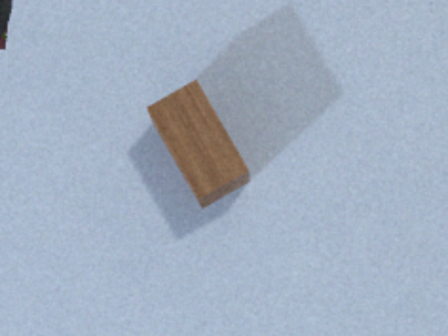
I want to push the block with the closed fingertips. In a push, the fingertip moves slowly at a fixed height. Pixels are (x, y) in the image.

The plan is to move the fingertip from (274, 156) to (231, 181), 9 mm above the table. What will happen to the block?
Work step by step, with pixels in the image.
In the image, it goes mostly left.
The center of mass is at (199, 145). Projected to the push's height, it's at (200, 149).
The push's line passes below the center of mass.
Pushing left, below the center of mass, turns it clockwise.
Answer: It slides, and turns clockwise by about 20° (seen from above).
